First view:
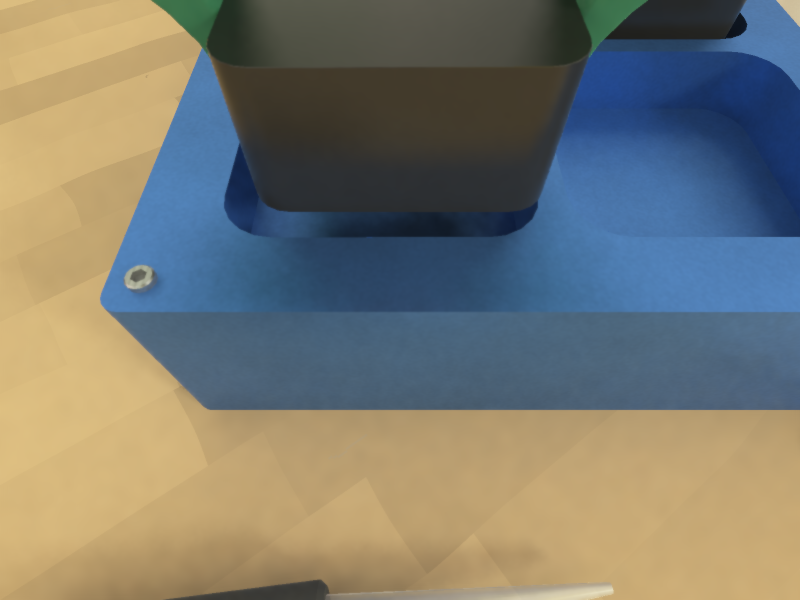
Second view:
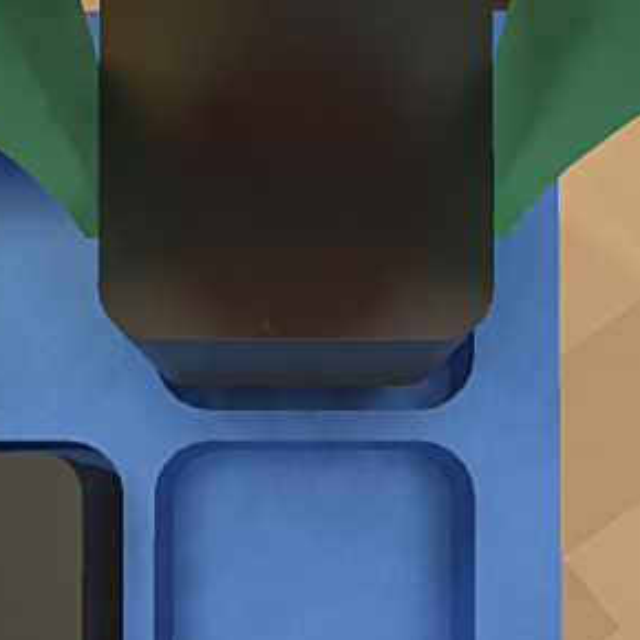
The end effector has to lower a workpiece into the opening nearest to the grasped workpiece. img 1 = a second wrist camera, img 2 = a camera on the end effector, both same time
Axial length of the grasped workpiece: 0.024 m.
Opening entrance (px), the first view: (383, 129)
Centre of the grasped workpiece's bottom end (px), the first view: (399, 118)
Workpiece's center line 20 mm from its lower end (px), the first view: (399, 3)
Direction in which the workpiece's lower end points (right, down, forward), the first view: [0.00, 0.54, 0.84]
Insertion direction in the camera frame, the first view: [0.00, 0.54, 0.84]
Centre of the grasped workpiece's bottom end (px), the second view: (295, 241)
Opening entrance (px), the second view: (314, 251)
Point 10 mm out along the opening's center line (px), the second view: (316, 219)
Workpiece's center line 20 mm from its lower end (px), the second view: (296, 164)
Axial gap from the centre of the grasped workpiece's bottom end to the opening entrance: 2.7 mm
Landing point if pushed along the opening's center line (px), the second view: (295, 249)
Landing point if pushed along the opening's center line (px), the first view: (399, 130)
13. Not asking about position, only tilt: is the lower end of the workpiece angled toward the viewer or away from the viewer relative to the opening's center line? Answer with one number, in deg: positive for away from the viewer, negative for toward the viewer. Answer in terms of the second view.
0
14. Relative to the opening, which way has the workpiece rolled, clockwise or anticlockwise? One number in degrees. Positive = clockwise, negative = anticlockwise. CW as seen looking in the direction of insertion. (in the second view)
0
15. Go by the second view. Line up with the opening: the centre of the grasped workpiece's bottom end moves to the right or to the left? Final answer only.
Right
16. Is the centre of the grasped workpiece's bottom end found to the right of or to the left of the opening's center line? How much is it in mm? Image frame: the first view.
Right, 3.1 mm
